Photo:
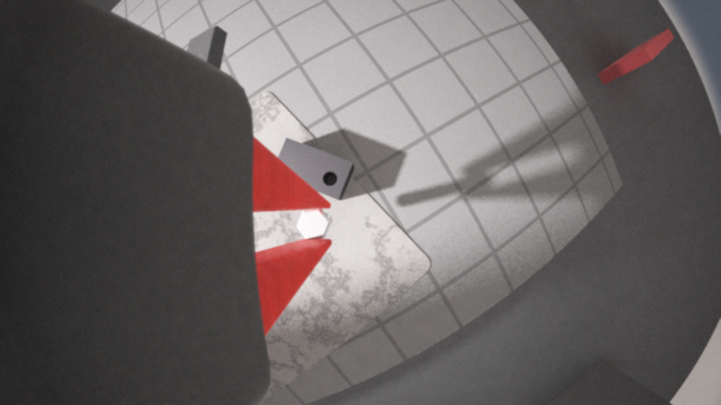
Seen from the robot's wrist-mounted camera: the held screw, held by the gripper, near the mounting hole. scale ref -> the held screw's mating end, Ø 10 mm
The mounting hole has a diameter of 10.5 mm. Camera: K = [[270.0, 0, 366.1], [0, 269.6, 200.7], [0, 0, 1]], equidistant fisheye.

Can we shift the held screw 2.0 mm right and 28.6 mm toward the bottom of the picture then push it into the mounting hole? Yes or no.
No. That move goes the wrong way. Shift the held screw 2.0 mm right and 28.6 mm toward the top of the picture. Then push it straight in.
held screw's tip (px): [325, 220]
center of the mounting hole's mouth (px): [329, 178]
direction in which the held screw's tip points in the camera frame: [0.00, 0.01, 1.00]
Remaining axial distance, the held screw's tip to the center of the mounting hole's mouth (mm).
Can't tell exactly when looking along the axis: about 2 to 22 mm. A side view would help.
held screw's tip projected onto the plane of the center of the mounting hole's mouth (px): [327, 219]
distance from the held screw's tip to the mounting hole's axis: 28.7 mm
